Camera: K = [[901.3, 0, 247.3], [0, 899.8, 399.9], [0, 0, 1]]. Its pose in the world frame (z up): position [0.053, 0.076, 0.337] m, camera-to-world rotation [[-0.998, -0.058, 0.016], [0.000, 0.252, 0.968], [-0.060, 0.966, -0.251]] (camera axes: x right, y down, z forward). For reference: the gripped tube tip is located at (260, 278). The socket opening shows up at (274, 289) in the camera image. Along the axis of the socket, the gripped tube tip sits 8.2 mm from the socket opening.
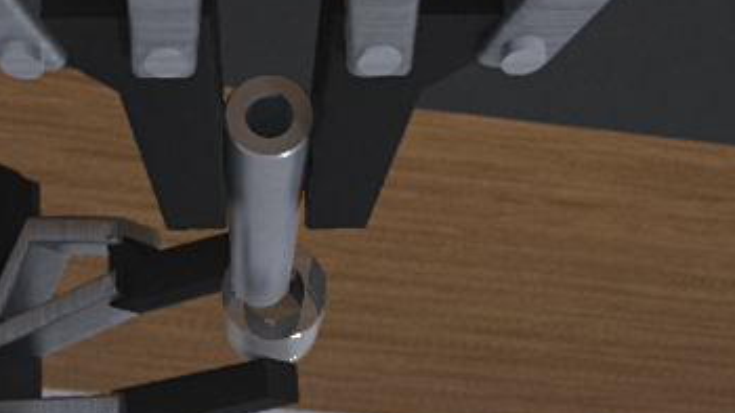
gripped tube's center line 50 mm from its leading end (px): (265, 180)
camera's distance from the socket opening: 19.9 cm
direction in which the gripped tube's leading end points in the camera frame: [0.00, 0.17, 0.98]
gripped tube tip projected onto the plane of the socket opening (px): (260, 290)
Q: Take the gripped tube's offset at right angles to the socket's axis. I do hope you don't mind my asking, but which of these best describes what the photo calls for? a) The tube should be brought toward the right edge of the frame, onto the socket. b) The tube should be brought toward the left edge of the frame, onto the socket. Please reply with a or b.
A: a
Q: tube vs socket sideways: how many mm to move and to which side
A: 3.1 mm, right
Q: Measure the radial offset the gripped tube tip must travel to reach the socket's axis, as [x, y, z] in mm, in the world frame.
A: [-3.1, 0.0, -0.3]
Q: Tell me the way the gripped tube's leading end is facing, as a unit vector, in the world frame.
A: [0.01, 1.00, -0.08]
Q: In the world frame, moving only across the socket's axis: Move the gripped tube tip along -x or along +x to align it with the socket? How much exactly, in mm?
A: -x, 3.1 mm
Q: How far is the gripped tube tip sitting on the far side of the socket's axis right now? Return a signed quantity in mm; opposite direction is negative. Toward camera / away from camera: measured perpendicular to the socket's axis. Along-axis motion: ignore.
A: -0.3
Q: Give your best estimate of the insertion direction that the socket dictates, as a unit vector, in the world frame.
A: [0.00, 1.00, -0.09]
